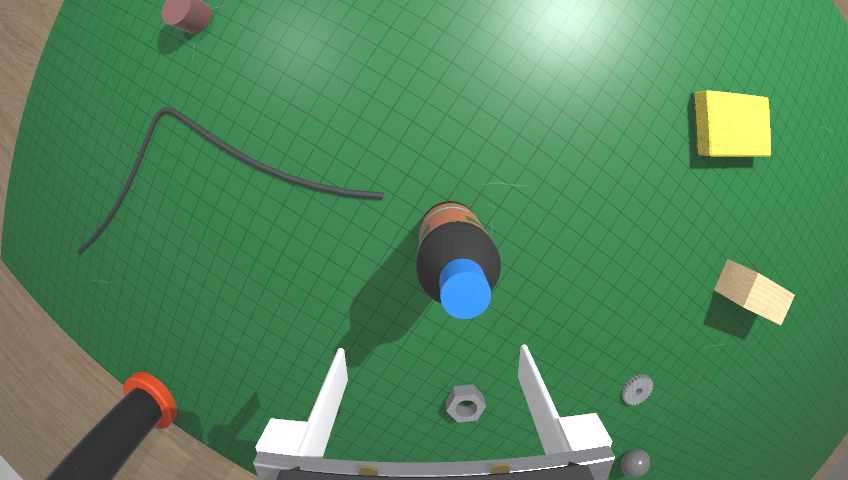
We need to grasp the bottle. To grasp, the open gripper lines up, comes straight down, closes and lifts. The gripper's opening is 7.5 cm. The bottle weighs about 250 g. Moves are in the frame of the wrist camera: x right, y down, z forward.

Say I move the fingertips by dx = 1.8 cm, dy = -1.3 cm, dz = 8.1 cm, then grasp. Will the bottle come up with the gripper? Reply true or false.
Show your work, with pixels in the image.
Open fingertips: [399, 305] and [517, 302]
Their height above the table: 14.4 cm
Way in: clear.
The fingers overlap it by 2.8 cm from their tips.
They meet a corner or a slope.
That's too steep for friction to hold.
Answer: false

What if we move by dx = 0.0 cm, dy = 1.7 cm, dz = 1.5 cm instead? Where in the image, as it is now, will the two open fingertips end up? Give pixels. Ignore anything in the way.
[354, 387] and [509, 384]

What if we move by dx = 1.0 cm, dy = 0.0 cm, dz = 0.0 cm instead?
[368, 365] and [540, 360]

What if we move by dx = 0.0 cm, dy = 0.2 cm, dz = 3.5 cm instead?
[359, 347] and [503, 345]

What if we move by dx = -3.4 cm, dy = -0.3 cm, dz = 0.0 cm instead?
[272, 352] and [440, 356]

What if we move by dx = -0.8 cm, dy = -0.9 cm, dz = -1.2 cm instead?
[320, 352] and [506, 350]

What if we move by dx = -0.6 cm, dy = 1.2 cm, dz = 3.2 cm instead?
[347, 366] and [492, 365]

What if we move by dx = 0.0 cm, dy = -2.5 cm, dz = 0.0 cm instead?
[344, 309] and [520, 306]

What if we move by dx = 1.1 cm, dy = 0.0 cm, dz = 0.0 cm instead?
[370, 365] and [541, 360]
